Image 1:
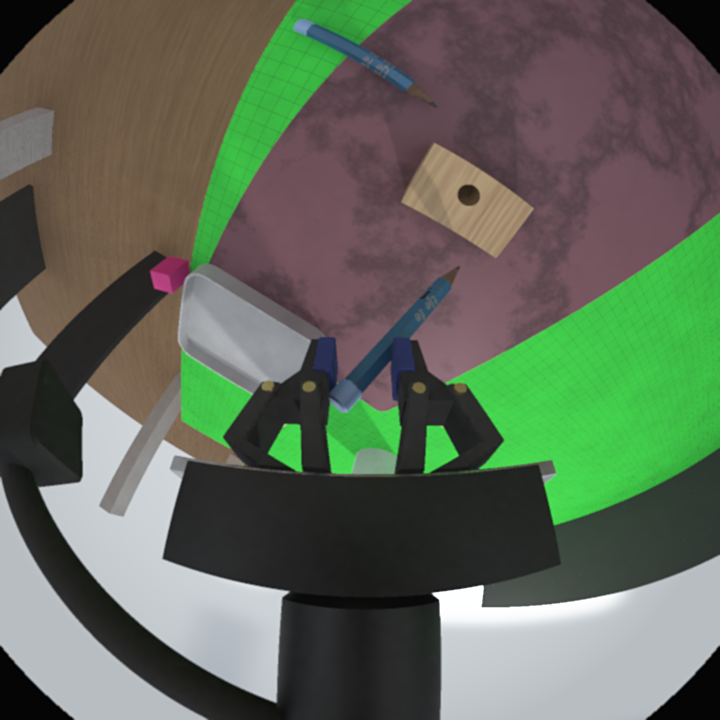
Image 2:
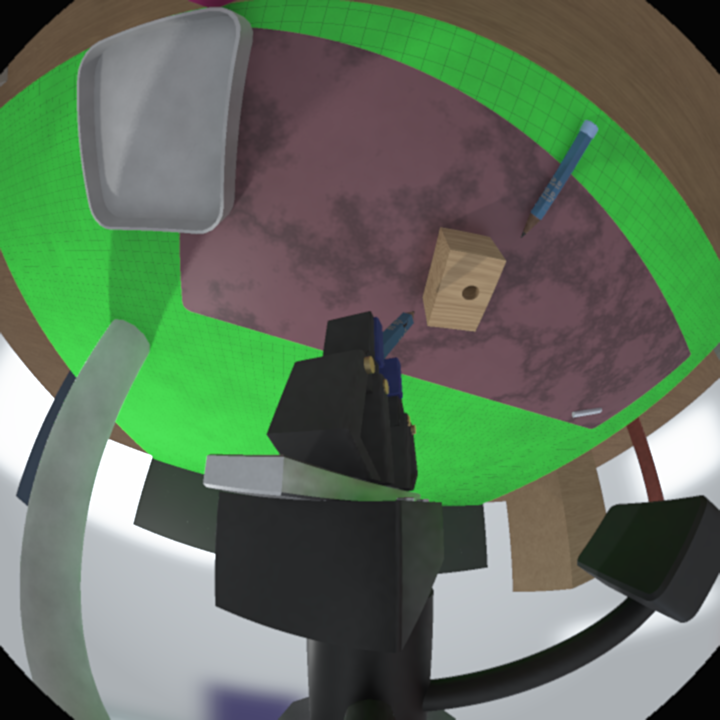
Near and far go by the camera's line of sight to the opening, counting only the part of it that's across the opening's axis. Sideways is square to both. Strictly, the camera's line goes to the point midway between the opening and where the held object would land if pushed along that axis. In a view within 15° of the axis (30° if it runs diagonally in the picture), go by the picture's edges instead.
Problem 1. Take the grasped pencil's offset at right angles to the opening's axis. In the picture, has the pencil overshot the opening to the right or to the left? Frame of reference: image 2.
It has overshot to the left.
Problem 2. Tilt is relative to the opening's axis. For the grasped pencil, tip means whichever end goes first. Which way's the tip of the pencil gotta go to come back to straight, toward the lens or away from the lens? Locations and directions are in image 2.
Toward
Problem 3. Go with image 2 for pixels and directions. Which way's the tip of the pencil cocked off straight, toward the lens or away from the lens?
Away
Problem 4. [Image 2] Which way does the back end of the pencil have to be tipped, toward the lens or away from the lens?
Away from the lens
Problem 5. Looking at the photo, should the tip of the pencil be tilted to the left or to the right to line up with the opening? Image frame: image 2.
To the left.
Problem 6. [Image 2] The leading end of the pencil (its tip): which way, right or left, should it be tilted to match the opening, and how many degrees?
Left, 11°
